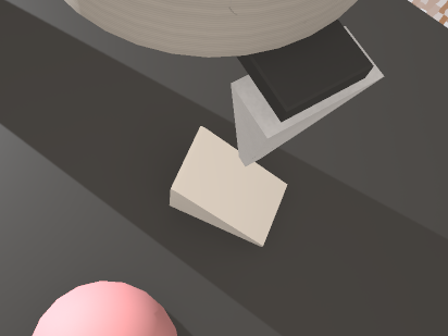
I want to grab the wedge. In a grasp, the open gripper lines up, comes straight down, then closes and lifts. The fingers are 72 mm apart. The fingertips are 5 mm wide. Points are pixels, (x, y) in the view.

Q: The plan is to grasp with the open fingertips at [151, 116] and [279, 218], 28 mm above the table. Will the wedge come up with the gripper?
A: No
